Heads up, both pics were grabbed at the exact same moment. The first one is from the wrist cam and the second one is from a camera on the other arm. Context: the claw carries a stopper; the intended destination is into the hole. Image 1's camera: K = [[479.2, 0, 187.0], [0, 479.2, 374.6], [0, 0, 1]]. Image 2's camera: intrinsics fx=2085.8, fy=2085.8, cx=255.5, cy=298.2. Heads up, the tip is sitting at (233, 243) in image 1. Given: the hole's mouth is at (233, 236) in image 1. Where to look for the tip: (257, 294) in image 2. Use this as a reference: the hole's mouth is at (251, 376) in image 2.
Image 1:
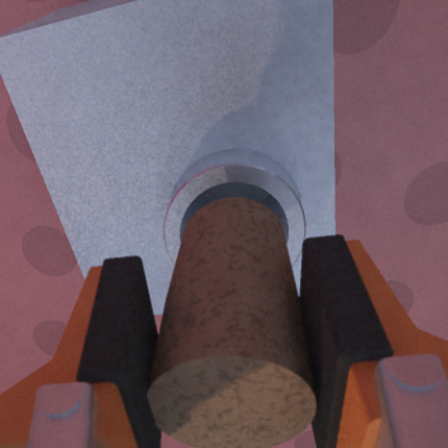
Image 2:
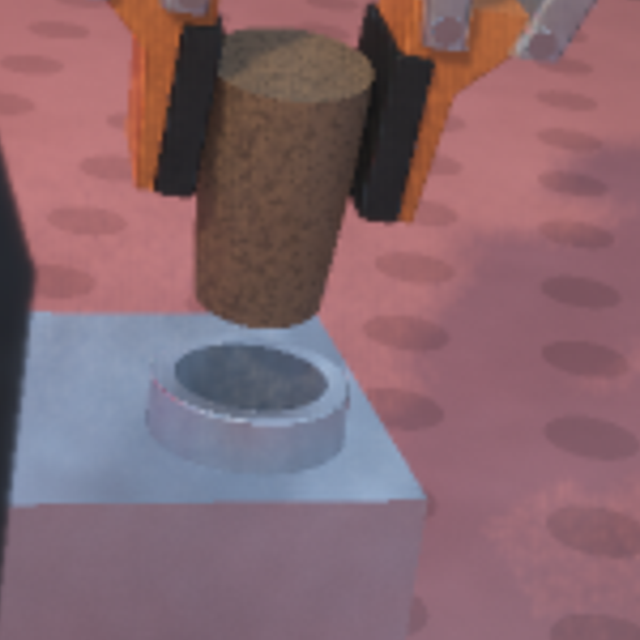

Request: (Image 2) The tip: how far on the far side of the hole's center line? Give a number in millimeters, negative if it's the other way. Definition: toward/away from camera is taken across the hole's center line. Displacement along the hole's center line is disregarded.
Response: 4.9
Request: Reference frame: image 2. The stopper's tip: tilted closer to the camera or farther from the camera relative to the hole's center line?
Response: farther
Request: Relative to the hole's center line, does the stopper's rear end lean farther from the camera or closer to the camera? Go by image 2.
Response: closer
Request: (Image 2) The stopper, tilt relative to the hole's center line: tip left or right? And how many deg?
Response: left, 1°
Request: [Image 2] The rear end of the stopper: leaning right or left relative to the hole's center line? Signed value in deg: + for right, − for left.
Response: 1
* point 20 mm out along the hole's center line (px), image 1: (232, 282)
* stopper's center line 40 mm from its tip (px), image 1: (229, 398)
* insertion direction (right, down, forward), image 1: [0.08, -0.68, 0.73]
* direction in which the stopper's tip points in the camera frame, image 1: [0.07, -0.79, 0.61]
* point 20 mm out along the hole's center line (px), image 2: (264, 265)
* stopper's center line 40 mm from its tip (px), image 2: (288, 76)
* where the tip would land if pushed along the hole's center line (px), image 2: (249, 363)
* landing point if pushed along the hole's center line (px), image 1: (233, 216)
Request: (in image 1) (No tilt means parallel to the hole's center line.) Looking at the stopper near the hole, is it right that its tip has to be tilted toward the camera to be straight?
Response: No
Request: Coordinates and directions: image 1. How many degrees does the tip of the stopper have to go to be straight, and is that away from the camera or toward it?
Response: 9°, away from the camera
